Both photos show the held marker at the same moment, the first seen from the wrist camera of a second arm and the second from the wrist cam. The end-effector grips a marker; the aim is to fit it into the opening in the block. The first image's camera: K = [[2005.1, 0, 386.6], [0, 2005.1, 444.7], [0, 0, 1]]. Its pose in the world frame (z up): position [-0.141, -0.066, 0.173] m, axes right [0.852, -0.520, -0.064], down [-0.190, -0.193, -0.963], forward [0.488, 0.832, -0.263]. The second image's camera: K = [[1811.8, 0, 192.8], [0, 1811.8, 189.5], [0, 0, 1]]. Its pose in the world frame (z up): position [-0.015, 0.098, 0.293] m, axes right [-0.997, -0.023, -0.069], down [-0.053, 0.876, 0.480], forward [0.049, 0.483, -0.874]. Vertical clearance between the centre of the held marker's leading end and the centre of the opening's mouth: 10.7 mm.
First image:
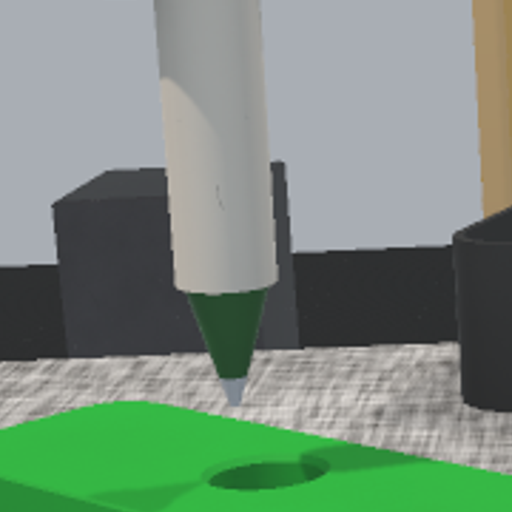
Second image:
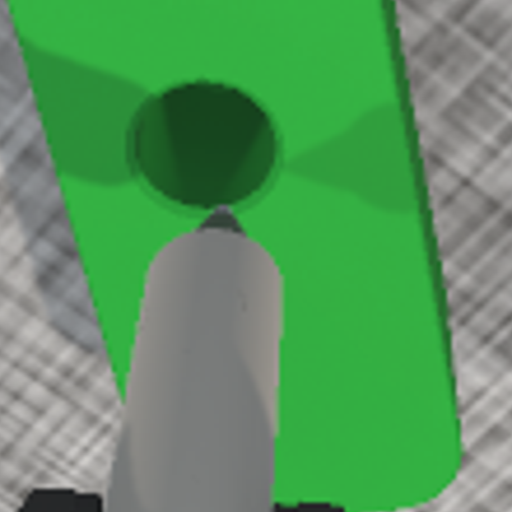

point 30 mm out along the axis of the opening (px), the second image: (187, 272)
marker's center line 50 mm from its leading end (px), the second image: (196, 441)
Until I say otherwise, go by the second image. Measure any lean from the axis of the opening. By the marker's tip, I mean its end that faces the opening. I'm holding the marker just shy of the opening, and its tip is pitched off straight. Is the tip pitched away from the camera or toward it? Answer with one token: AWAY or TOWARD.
AWAY
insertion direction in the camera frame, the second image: [0.07, -0.48, 0.87]
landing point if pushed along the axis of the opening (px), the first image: (240, 471)
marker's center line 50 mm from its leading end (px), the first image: (212, 82)
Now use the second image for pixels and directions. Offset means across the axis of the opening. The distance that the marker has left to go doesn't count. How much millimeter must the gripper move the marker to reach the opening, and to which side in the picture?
3 mm to the left
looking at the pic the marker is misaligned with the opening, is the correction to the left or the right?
to the left
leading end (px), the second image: (223, 210)
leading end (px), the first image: (235, 405)
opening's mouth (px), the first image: (265, 471)
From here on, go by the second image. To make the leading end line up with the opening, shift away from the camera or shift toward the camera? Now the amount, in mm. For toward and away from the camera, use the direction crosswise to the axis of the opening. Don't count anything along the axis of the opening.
toward, 2 mm
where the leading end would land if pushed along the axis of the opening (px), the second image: (227, 169)
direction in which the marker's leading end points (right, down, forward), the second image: [0.07, -0.45, 0.89]
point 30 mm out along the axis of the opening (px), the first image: (249, 283)
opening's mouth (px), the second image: (204, 150)
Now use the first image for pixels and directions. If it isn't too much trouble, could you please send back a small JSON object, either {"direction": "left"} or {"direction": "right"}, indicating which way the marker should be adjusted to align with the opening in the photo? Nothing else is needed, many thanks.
{"direction": "right"}
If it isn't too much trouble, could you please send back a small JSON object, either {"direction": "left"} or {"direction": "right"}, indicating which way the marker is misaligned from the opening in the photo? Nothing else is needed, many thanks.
{"direction": "left"}
